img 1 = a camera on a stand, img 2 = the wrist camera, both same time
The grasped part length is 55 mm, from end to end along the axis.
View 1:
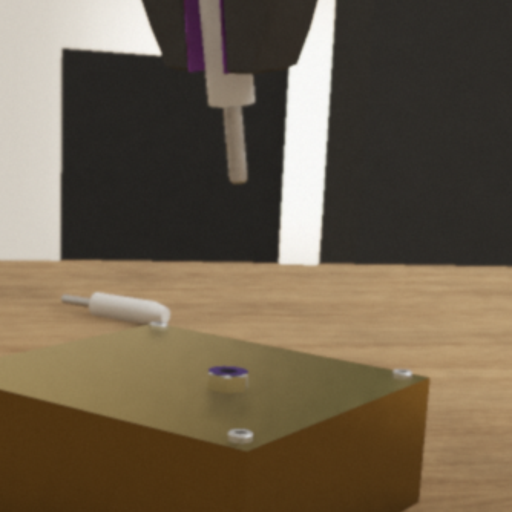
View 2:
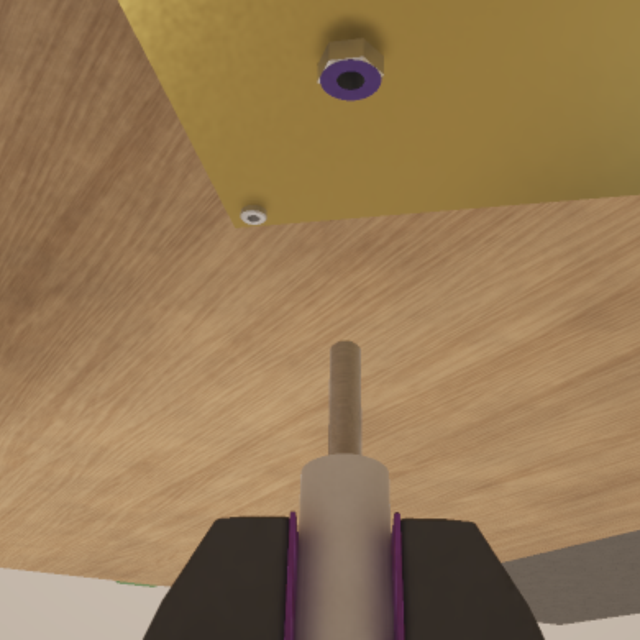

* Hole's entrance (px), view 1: (228,370)
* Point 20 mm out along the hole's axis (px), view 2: (350,185)

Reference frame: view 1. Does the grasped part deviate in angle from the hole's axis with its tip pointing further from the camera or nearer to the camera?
Further

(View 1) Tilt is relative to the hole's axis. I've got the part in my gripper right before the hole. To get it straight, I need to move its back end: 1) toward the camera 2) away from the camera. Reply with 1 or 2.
2
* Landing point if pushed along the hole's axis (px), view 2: (346,80)

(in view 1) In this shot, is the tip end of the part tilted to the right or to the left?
It's tilted to the right.

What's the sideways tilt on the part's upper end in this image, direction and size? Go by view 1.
Left, 7°
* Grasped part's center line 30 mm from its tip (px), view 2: (344,579)
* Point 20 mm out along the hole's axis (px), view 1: (231,289)
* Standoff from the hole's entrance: 45.2 mm
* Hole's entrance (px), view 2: (350,80)
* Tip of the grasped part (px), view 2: (345,346)
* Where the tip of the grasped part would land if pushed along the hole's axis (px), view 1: (230,371)
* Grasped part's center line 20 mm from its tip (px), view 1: (231,93)
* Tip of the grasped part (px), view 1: (238,181)
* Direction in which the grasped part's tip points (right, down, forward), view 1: [0.06, 0.92, 0.39]
